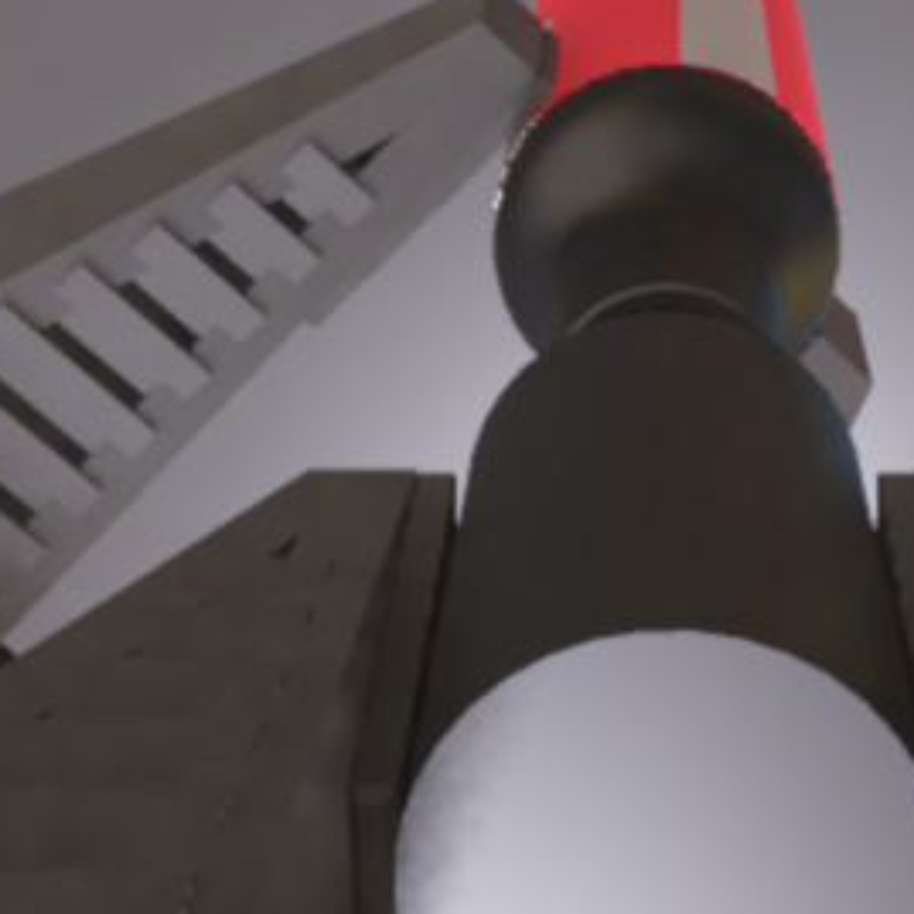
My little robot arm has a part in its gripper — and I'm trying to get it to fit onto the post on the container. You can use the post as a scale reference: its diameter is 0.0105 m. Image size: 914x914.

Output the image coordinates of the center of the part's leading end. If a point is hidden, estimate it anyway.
[664, 495]

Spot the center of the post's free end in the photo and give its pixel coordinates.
[667, 395]

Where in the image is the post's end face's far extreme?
[667, 501]

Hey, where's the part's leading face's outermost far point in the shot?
[664, 675]

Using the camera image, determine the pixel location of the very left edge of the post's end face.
[549, 395]

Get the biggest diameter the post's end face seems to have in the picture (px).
237

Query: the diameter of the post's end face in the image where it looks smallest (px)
214

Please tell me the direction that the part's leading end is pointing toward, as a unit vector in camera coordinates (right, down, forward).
[0.00, -0.19, 0.98]

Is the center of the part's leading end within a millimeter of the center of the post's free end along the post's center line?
No

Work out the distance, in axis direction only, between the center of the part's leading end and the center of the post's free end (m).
0.0085

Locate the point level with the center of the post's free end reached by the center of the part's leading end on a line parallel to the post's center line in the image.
[664, 396]

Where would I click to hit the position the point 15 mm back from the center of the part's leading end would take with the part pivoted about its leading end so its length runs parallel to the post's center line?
[664, 727]

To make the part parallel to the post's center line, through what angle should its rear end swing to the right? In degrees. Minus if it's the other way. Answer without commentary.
0

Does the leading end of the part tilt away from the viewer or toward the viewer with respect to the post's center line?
Away

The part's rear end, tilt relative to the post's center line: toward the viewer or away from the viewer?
Toward
